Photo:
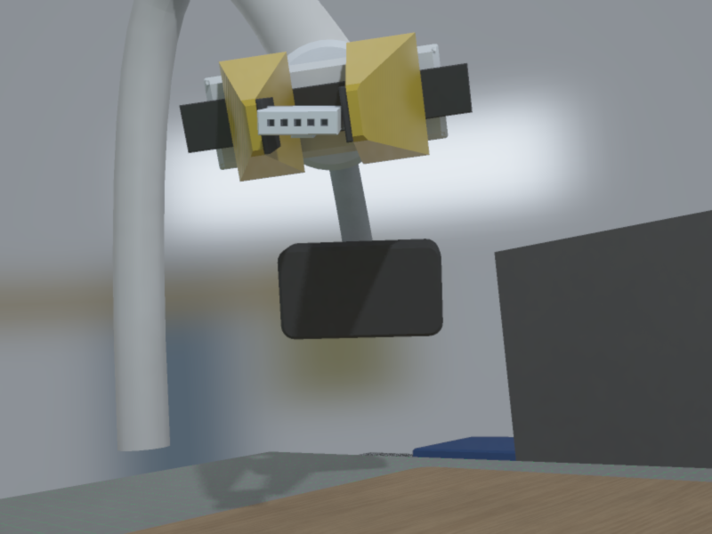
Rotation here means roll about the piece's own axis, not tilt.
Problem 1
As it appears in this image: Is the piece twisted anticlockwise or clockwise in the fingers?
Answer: clockwise
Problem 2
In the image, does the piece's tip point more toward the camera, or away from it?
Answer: toward
